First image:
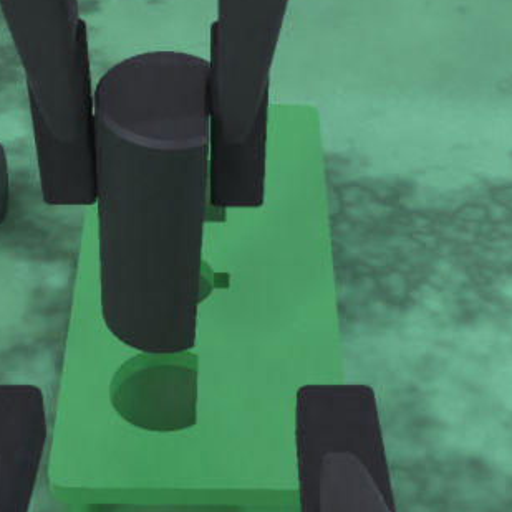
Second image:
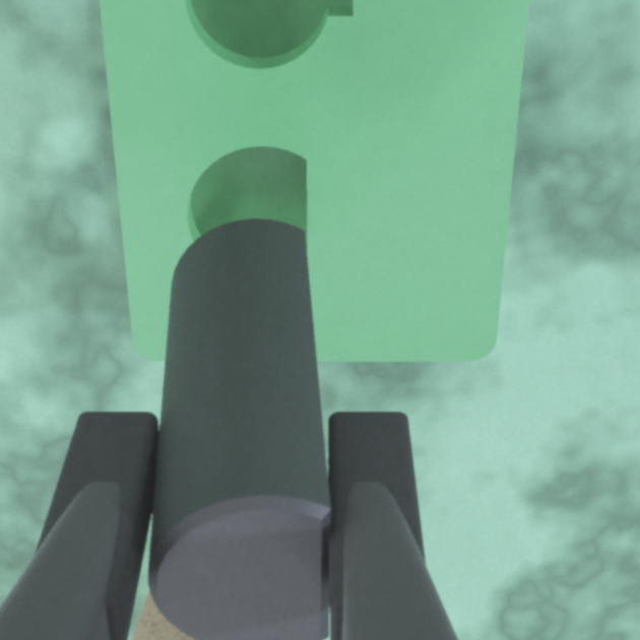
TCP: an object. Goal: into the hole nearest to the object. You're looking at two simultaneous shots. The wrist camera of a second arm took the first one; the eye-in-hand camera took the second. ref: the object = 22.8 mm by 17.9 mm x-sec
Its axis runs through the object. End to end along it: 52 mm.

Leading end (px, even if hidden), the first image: [161, 309]
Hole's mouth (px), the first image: [165, 388]
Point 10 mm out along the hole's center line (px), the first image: [163, 355]
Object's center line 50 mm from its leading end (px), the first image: [168, 106]
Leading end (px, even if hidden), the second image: [256, 288]
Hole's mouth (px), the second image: [263, 218]
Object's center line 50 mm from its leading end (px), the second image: [263, 567]
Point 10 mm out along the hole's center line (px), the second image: [260, 247]
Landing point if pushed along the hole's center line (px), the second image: [263, 218]
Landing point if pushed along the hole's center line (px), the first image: [165, 388]
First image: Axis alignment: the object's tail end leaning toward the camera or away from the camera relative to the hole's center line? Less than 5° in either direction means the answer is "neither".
Toward
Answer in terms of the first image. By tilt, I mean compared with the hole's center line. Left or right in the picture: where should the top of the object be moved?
Left
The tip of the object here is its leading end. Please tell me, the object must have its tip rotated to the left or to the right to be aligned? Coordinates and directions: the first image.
To the right.
